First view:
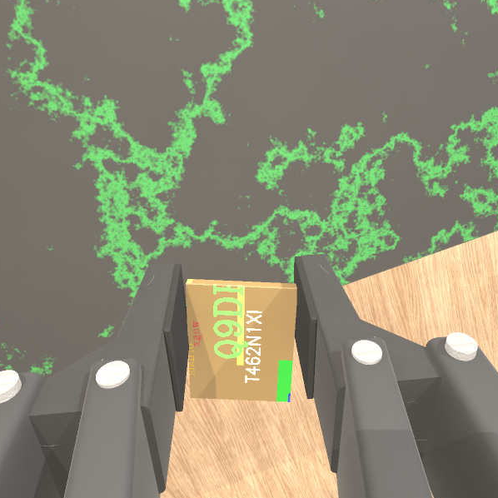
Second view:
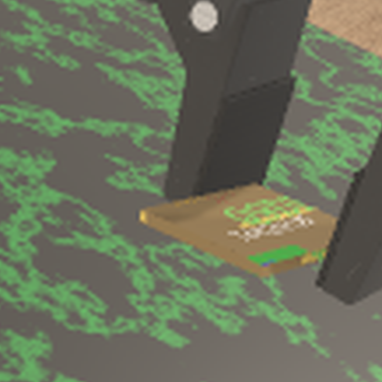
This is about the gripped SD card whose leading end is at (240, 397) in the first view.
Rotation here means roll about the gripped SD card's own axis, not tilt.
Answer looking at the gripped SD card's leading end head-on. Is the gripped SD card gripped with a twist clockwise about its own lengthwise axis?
No
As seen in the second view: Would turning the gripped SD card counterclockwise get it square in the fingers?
No
